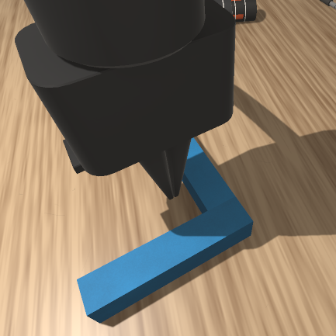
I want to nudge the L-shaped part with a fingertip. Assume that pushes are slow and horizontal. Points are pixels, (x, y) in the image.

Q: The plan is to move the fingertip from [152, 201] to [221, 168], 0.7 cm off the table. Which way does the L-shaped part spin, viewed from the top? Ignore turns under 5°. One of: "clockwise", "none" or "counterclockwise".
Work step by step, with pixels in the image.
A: In the image, it goes mostly right.
The center of mass is at [182, 209].
The push's line passes above the center of mass.
Pushing right, above the center of mass, turns it clockwise.
Answer: clockwise
